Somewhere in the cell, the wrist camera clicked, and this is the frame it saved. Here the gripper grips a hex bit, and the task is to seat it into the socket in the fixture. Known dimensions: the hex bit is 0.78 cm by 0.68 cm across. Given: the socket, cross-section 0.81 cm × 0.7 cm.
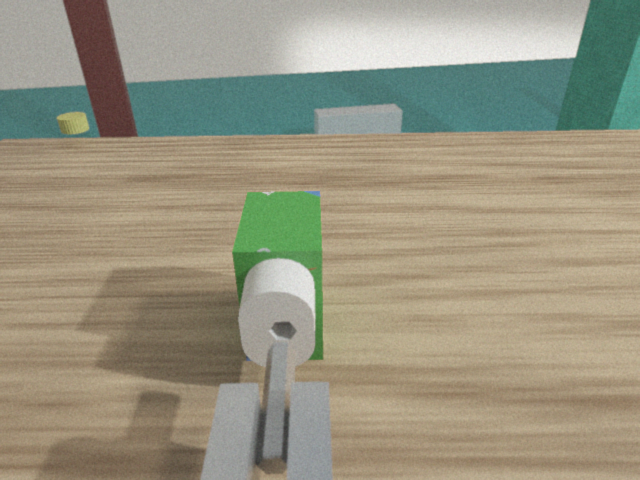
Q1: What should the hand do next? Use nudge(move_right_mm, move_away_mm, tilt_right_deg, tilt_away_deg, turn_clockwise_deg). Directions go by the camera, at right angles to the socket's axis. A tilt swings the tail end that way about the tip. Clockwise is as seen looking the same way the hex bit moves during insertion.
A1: nudge(0.0, 0.1, 0, 0, 0)
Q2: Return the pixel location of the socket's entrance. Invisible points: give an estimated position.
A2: (283, 330)
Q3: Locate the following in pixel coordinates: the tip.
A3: (281, 349)
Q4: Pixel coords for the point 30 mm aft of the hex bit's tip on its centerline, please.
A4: (274, 449)
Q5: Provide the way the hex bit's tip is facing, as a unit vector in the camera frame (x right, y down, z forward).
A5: [-0.01, -0.54, 0.84]
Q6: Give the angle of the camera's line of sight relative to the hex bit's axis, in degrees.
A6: 46 deg
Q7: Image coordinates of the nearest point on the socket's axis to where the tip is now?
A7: (281, 350)
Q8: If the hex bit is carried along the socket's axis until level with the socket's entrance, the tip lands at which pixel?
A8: (283, 330)
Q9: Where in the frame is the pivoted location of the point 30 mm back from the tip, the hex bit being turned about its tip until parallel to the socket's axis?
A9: (274, 449)
